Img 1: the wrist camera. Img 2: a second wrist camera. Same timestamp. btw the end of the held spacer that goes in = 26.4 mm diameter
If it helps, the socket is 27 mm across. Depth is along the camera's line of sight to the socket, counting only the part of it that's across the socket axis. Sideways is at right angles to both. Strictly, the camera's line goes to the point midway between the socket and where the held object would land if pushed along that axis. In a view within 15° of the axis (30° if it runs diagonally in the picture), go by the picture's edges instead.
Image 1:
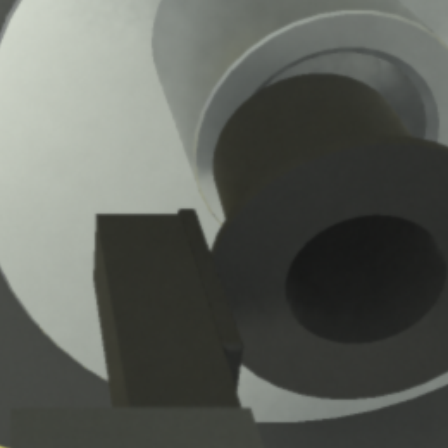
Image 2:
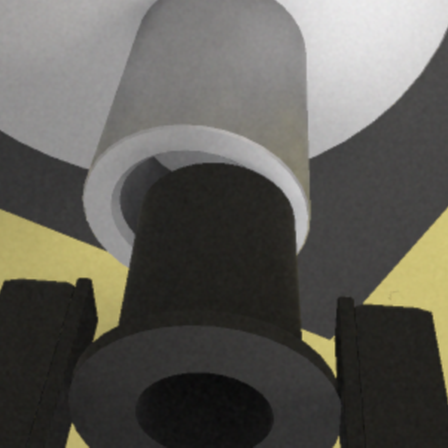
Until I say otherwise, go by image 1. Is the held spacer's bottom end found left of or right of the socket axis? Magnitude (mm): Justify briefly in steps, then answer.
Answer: Leading end at (306, 159), socket at (332, 145)
Gap along the axis ≈ 2.1 mm
Pushed straight in, it lands at (303, 153)
Its miss has a component of 29.7 px left
Scale that way ≈ 7.31 px/mm
Offset = 29.7 / 7.31 = 4.1 mm
Answer: 4.1 mm left
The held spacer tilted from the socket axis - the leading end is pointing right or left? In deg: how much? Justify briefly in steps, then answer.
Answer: Leading end at (306, 159)
30 mm back along its center line: (363, 279)
If it were straight, that would be at (376, 278)
The difference has a component of 11.4 px left
At about 9.02 px/mm, that's 11.4 / 9.02 = 1.3 mm
Its back end leans asin(1.3 / 30) = 2° that way, so its leading end points right
Answer: 2 deg right
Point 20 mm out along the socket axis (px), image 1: (379, 215)
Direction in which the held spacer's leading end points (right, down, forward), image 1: [0.05, -0.51, 0.86]
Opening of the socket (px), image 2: (194, 215)
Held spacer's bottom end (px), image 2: (216, 221)
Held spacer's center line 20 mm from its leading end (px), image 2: (209, 337)
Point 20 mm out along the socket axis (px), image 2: (177, 326)
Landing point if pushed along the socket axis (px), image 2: (218, 211)
